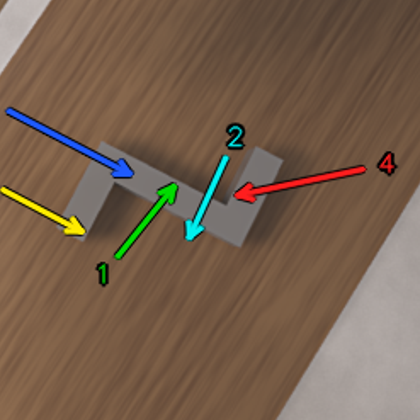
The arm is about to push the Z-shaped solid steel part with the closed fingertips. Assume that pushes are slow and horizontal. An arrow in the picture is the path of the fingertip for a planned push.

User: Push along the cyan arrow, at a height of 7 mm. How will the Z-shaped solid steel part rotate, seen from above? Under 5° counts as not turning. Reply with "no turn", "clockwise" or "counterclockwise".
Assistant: clockwise
